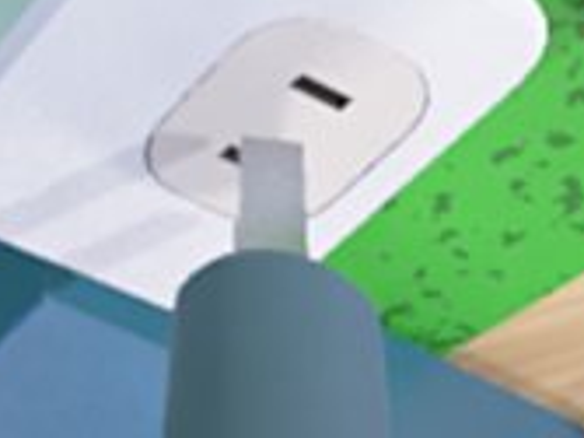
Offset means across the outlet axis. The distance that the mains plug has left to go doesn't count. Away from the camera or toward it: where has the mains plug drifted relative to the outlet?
Away from it

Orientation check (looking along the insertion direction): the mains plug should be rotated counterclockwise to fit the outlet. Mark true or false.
False

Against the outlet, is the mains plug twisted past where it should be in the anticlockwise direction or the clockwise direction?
anticlockwise

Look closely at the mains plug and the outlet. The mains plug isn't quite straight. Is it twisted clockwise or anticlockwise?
anticlockwise

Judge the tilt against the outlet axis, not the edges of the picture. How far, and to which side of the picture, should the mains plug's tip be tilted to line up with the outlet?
8° to the left

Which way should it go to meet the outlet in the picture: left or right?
Right
